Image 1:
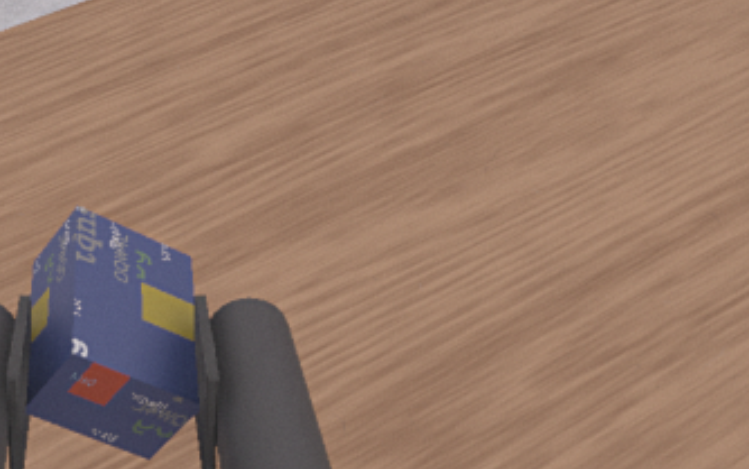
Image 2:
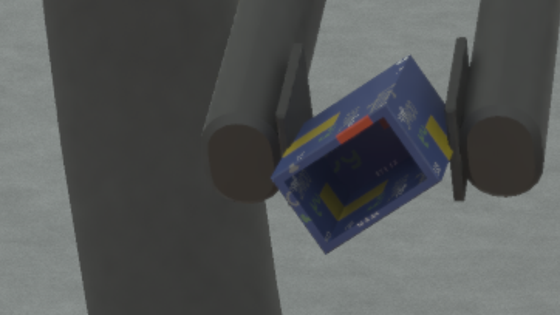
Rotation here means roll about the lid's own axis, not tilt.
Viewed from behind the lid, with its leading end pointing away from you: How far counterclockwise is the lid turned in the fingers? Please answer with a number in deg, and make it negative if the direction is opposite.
-31

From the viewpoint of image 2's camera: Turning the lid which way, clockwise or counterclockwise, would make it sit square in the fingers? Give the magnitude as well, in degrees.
clockwise, 31°

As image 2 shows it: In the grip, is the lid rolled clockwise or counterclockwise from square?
counterclockwise

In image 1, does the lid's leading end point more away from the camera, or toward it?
away
